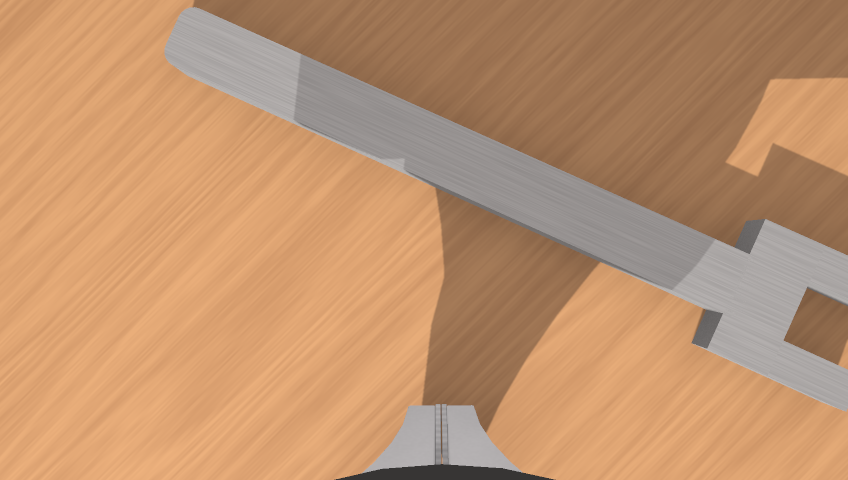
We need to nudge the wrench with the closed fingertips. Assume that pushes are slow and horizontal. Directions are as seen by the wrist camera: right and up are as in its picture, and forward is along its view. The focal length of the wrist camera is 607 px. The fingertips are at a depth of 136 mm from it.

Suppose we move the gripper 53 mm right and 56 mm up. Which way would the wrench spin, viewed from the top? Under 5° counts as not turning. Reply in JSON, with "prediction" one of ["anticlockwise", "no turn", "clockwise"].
{"prediction": "anticlockwise"}
